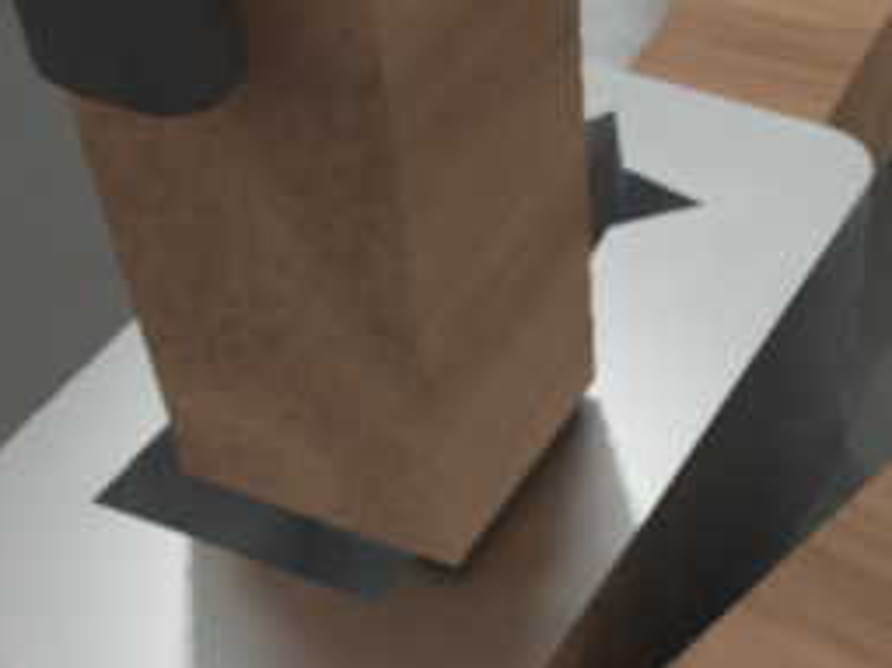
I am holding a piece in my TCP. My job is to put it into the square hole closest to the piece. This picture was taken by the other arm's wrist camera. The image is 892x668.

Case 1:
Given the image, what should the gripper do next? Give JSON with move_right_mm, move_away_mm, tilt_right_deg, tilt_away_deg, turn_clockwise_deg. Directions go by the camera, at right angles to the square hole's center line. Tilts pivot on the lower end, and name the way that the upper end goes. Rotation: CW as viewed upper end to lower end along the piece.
{"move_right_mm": -9.9, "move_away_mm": -0.4, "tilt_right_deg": 0, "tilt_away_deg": 0, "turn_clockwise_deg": 0}
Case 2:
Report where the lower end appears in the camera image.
(397, 424)
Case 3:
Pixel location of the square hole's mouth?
(320, 449)
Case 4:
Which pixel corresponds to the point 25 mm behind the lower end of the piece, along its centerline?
(367, 252)
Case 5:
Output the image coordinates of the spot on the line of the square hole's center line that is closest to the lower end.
(317, 437)
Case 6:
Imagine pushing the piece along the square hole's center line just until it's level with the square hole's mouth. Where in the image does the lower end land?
(399, 436)
